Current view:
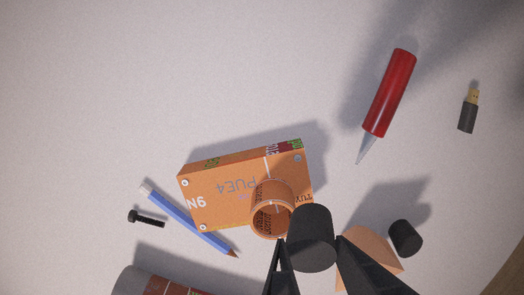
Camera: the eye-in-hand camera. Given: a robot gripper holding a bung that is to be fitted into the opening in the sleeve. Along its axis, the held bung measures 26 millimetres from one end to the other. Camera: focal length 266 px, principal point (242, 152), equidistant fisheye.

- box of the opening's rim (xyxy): [252, 204, 294, 237]
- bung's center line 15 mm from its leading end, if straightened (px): (315, 236)
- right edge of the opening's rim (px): (294, 218)

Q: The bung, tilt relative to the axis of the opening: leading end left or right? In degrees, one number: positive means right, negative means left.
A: 9.8
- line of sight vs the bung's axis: 42.7°
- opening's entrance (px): (273, 221)
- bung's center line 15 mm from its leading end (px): (310, 239)
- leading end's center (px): (311, 218)

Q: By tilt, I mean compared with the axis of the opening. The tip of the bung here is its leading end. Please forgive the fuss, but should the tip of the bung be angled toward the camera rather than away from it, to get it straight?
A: No
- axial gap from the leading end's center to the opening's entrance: 11.9 mm

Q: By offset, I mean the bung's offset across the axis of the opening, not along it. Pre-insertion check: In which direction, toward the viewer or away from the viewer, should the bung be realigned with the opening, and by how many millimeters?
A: Away from the viewer, 6.8 mm

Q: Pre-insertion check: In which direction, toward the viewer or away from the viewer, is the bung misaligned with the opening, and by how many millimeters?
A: Toward the viewer, 6.8 mm
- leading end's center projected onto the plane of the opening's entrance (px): (308, 206)
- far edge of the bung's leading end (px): (312, 232)
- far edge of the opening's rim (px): (276, 237)
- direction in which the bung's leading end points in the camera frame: [0.22, -0.48, 0.85]
